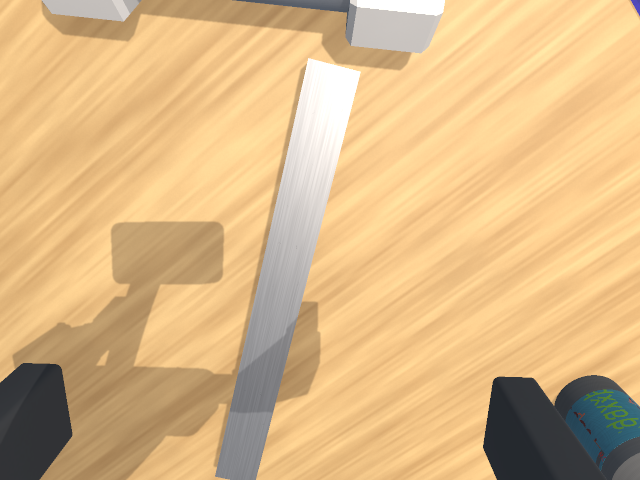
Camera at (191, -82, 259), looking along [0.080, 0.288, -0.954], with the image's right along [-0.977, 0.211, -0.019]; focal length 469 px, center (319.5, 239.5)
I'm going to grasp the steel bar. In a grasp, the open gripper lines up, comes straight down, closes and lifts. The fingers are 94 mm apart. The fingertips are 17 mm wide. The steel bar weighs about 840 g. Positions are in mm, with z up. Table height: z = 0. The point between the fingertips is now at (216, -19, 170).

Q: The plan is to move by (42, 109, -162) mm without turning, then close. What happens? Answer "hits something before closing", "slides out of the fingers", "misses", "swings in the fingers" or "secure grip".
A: swings in the fingers

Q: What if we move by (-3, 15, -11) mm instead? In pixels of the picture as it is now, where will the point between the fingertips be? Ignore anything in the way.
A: (306, 425)

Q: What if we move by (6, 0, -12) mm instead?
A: (257, 379)

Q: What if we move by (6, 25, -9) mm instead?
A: (280, 469)
